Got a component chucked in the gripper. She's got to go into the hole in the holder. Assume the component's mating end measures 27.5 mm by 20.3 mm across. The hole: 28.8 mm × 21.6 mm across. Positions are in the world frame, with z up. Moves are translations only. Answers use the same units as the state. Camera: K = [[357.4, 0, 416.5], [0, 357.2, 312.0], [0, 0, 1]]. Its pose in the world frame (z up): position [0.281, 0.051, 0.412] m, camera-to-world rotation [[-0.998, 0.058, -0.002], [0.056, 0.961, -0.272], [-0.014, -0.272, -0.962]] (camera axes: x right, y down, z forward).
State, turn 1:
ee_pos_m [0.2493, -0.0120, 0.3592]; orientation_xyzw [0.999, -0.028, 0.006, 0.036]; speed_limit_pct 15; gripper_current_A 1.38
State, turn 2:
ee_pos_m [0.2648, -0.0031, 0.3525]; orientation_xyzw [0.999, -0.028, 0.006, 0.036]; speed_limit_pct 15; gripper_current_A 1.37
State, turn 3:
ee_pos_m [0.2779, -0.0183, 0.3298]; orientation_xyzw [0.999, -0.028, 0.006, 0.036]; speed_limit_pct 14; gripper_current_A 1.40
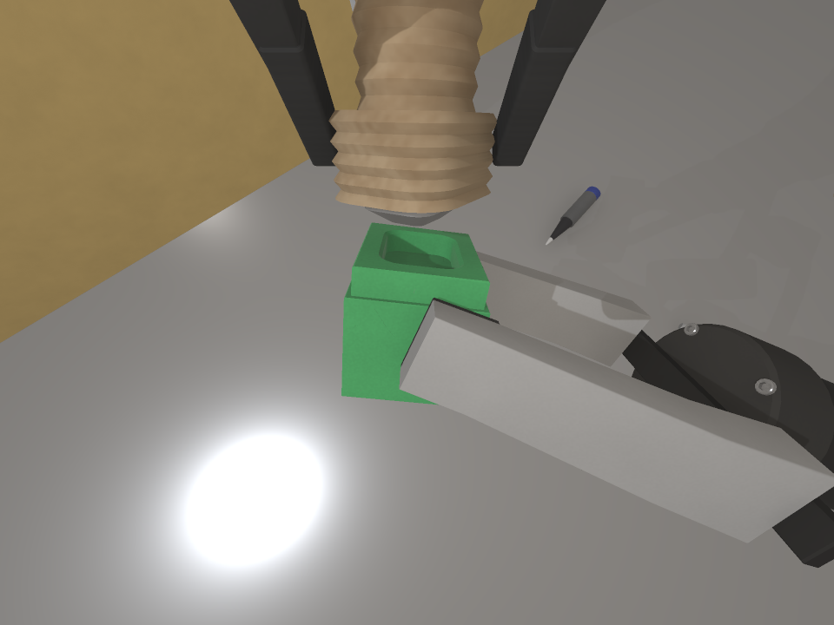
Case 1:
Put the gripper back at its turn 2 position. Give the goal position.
[0.2648, -0.0031, 0.3525]
